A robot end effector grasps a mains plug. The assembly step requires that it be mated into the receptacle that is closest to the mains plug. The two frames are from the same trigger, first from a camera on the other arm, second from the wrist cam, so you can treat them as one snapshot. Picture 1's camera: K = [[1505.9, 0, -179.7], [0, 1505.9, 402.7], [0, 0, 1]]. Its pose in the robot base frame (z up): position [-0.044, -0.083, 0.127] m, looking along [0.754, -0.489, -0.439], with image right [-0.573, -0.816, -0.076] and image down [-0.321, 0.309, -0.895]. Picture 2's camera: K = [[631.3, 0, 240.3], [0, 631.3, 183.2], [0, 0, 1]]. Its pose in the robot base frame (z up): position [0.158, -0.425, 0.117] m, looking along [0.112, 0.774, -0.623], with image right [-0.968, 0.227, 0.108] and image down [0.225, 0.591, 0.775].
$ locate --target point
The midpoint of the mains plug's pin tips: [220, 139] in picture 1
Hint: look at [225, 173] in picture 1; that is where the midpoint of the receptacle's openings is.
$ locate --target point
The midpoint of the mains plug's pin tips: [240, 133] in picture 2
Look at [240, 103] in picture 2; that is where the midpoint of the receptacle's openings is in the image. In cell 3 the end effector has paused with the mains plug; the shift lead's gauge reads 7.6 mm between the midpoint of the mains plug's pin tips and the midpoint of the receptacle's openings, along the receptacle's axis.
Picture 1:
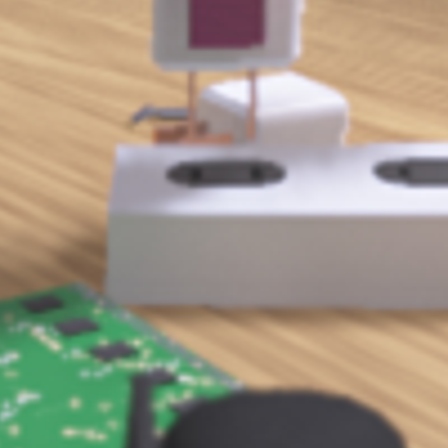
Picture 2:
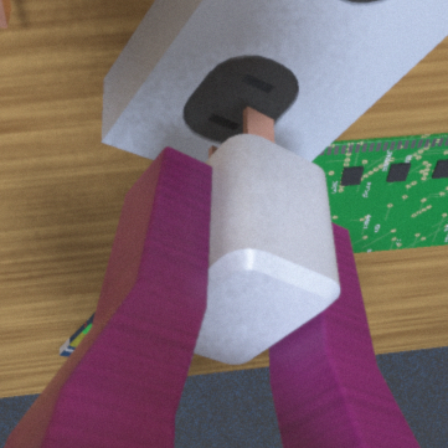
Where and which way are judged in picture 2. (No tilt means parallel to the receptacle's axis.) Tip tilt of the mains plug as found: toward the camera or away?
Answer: As found, the tip is tilted 4° away from the camera.
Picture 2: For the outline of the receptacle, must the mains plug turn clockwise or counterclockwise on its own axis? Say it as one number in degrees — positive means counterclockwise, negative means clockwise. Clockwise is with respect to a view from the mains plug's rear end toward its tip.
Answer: 0
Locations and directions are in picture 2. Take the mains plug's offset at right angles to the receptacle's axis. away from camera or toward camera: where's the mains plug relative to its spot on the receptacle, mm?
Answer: away from camera, 1.0 mm
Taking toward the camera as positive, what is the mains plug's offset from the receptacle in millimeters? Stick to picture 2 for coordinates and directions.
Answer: -1.0 mm
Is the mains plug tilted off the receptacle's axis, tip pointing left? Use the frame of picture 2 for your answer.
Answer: No
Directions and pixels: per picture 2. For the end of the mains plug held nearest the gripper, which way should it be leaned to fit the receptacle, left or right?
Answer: right
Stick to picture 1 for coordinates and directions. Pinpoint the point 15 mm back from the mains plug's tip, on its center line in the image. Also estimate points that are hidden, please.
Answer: [223, 69]
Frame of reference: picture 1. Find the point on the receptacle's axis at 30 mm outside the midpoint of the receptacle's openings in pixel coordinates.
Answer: [231, 36]
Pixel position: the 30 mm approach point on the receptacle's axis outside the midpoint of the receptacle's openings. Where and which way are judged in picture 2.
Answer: [258, 218]
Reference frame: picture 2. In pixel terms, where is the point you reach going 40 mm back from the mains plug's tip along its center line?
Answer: [241, 302]
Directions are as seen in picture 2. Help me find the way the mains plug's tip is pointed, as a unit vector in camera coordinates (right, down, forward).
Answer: [0.00, -0.74, 0.68]
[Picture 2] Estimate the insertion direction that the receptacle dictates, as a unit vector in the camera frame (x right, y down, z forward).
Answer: [-0.11, -0.77, 0.62]
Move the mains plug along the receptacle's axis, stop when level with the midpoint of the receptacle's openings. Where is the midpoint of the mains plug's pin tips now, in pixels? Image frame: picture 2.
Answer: [236, 107]
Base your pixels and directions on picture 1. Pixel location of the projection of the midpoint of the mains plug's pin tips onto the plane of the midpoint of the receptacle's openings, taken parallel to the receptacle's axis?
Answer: [219, 173]
